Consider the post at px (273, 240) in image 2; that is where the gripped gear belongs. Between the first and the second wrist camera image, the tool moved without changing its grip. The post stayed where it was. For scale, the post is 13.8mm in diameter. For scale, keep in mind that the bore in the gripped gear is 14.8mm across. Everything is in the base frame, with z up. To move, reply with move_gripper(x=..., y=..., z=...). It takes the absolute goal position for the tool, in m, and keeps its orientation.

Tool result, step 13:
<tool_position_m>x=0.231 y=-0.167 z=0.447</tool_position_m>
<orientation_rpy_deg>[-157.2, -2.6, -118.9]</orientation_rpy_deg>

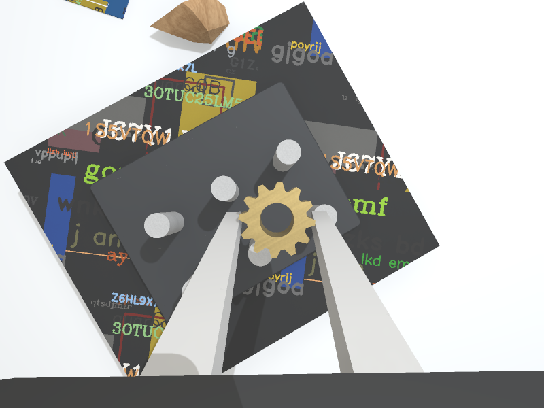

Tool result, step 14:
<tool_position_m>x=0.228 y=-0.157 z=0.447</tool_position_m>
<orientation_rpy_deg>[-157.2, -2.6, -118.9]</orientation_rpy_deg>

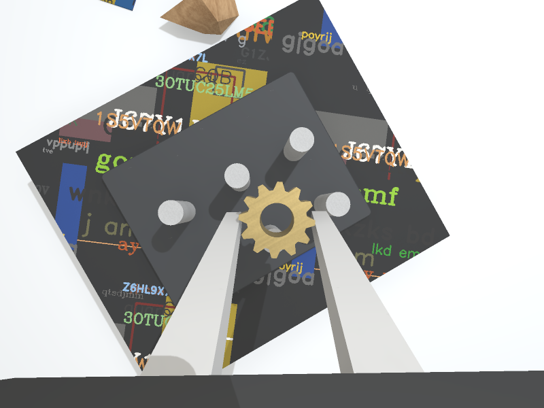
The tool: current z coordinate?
0.447 m
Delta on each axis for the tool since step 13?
x=-0.003 y=0.010 z=0.000
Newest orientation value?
[-157.2, -2.6, -118.9]
